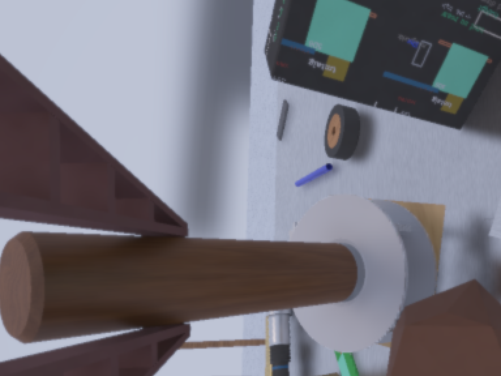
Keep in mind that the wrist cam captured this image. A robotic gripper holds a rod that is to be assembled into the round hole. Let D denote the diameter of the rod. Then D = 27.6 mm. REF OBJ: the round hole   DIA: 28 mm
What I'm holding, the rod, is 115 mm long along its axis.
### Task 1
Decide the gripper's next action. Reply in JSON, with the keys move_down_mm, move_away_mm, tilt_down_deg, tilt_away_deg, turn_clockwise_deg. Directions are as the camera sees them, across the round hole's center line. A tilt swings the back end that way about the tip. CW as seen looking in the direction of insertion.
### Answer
{"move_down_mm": 0.0, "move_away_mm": 0.0, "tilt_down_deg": 0, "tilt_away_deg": 0, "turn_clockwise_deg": 0}
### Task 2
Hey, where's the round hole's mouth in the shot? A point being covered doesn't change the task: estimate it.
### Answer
[340, 272]
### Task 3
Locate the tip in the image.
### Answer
[337, 272]
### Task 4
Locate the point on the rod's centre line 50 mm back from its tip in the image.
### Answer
[244, 276]
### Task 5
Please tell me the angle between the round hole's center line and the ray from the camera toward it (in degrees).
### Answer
42°
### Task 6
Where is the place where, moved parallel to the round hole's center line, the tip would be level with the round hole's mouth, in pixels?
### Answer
[340, 272]
